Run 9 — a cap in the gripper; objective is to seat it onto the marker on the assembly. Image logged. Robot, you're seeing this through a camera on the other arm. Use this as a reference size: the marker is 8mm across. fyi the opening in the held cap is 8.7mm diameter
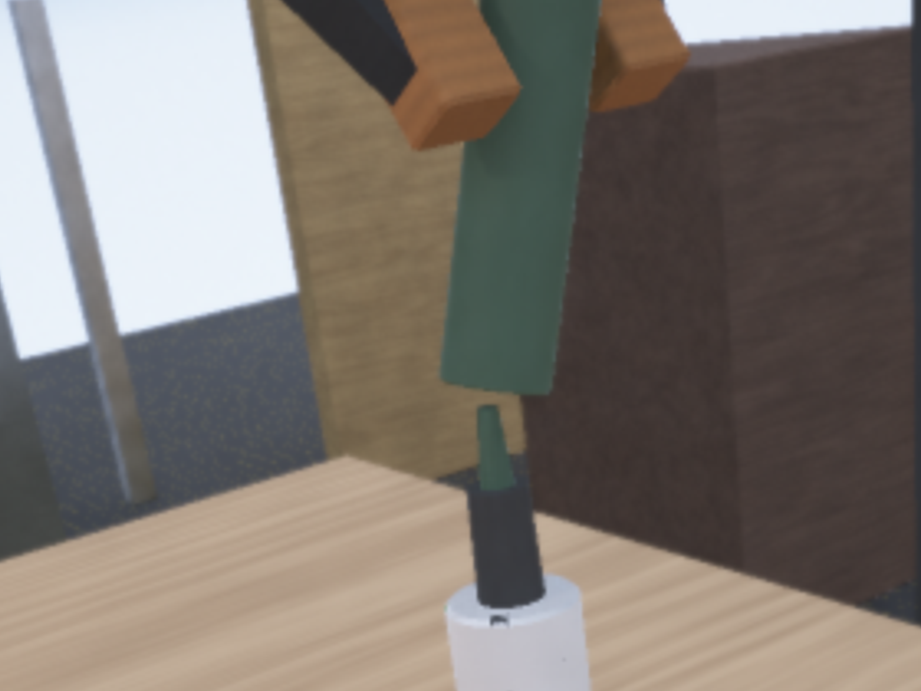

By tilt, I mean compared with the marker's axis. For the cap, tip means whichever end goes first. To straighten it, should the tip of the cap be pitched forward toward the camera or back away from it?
The tip should be pitched back away from the camera.

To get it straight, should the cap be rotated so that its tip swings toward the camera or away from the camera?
Away from the camera

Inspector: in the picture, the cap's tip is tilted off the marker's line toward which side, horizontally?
Left

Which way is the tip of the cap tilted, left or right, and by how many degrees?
Left, 14 degrees
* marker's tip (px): (487, 407)
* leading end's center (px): (494, 386)
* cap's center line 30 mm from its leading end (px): (528, 96)
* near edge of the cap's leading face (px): (497, 392)
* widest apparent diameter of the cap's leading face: 113 px
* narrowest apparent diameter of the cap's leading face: 12 px
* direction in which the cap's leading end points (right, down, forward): [-0.12, 0.94, 0.31]
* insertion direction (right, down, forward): [0.13, 0.89, 0.43]
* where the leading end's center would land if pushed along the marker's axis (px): (496, 402)
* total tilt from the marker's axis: 16°
